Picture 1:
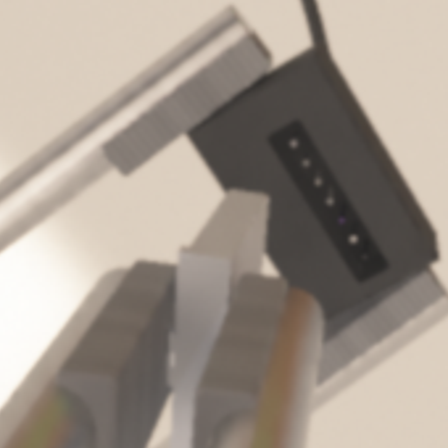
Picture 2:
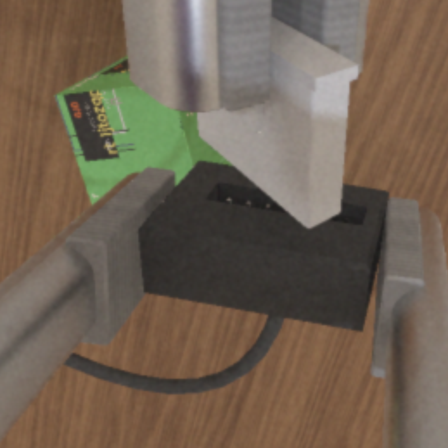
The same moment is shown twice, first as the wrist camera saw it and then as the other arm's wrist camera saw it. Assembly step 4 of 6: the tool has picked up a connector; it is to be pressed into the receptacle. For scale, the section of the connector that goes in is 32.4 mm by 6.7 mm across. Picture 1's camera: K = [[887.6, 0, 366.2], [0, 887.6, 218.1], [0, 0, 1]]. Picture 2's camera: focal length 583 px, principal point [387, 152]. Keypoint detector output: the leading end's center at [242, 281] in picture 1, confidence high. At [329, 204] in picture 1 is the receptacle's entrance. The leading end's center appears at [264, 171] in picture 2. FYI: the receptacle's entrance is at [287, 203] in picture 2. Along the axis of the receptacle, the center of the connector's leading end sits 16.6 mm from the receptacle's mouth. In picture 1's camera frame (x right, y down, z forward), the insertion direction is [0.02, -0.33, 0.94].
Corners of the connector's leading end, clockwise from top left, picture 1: [228, 188], [269, 194], [254, 366], [217, 360]
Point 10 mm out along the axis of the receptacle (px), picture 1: [325, 222]
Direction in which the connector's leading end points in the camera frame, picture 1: [0.10, -0.38, 0.92]
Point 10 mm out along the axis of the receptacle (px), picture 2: [289, 161]
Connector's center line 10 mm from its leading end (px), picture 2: [263, 121]
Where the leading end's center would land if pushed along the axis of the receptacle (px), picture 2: [263, 249]
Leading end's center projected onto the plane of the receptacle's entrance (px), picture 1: [256, 245]
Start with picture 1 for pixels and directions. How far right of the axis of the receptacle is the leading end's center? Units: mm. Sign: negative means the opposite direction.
-11
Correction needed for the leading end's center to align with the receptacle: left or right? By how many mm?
Right, 11 mm
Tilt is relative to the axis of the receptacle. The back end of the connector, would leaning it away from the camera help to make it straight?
No
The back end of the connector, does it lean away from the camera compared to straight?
Yes
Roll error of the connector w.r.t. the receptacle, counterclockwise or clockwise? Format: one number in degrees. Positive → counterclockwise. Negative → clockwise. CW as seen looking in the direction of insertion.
-37
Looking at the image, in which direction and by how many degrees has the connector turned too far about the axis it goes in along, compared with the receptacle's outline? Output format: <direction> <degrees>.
clockwise 37
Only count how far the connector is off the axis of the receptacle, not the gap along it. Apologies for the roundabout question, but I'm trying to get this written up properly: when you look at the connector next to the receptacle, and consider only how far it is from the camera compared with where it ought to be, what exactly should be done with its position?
Move it closer to the camera
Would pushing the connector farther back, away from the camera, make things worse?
Yes
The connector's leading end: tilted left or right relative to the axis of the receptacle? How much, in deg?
Right, 3°
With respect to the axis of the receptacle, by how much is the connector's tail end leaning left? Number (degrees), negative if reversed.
3
